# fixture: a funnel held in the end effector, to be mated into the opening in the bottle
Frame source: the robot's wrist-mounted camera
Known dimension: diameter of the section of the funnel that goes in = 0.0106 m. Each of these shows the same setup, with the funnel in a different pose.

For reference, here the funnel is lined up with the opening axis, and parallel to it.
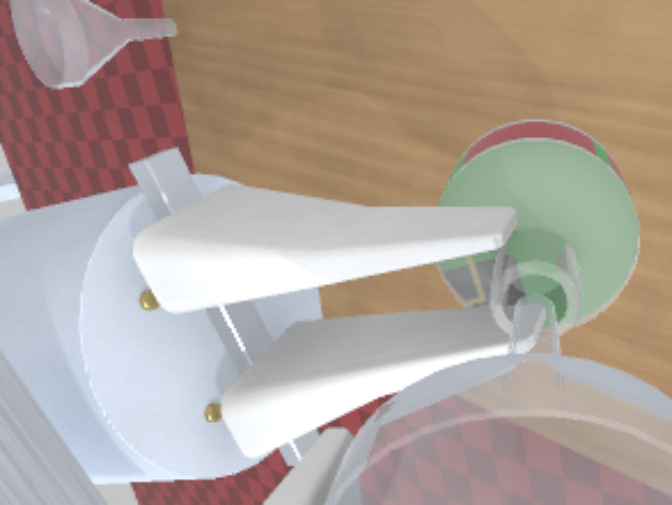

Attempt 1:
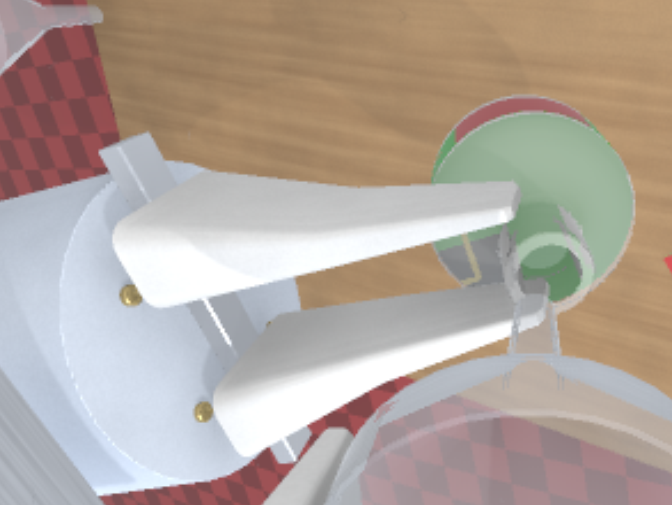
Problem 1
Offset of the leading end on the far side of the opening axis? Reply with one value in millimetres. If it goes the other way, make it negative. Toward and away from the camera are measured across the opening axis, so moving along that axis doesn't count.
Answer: +4.8

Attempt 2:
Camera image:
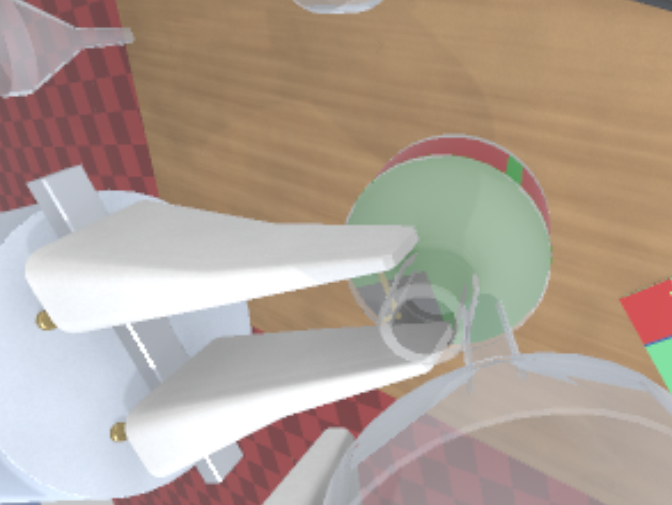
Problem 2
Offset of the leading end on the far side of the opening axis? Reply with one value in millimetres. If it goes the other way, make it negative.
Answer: -7.3
